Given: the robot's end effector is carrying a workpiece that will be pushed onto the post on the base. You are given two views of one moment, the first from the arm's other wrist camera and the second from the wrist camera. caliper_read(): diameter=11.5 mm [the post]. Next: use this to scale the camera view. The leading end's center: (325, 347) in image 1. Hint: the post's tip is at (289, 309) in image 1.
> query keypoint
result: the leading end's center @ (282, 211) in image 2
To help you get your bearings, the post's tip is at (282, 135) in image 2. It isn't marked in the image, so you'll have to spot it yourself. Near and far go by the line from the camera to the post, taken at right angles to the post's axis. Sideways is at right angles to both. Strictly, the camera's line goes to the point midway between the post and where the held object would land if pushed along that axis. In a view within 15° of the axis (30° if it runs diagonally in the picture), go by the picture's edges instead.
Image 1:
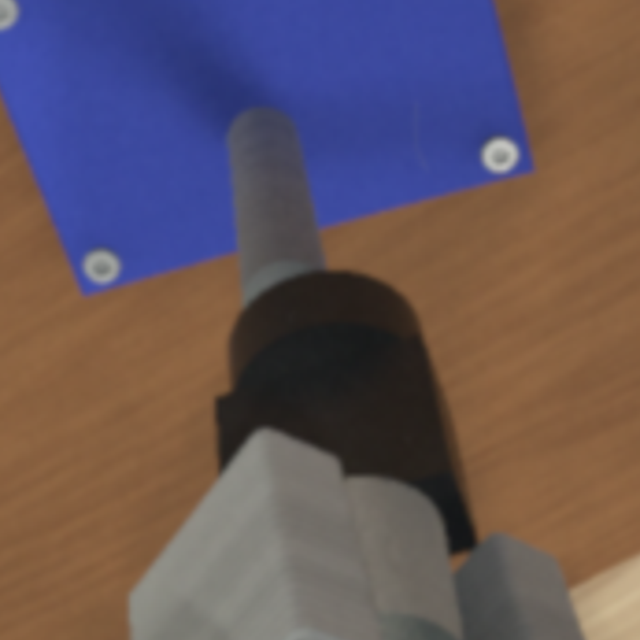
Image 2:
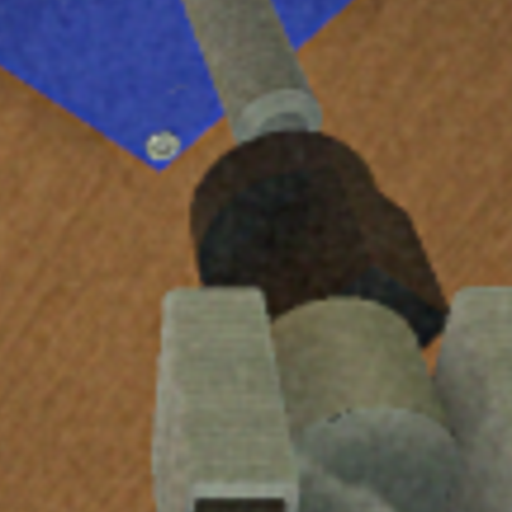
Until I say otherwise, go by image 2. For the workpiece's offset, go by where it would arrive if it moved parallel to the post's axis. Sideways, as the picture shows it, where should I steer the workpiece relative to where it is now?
Further right
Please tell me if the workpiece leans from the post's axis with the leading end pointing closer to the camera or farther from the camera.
Farther
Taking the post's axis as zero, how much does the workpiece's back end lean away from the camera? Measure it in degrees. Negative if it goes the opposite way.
-11
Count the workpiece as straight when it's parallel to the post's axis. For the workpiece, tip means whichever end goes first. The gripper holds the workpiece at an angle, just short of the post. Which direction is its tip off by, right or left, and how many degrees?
Right, 2 degrees
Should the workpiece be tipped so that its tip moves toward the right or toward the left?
Its tip should move toward the left.
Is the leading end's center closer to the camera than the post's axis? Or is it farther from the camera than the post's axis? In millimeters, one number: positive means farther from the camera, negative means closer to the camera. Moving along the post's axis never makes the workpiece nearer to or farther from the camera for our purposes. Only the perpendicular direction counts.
1.3
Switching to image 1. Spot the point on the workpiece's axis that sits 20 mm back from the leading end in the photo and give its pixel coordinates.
(342, 464)
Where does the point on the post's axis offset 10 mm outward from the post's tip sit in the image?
(294, 347)
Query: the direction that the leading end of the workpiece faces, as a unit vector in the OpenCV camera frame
[0.04, -0.74, 0.67]
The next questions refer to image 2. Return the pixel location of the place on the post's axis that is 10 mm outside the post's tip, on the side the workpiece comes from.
(302, 185)
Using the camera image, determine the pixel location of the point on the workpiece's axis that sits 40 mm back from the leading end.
(346, 421)
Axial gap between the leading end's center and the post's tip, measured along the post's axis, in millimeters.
11.7 mm
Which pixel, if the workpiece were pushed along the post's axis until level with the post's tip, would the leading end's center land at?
(259, 153)
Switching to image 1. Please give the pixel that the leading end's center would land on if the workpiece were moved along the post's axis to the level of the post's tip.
(317, 303)
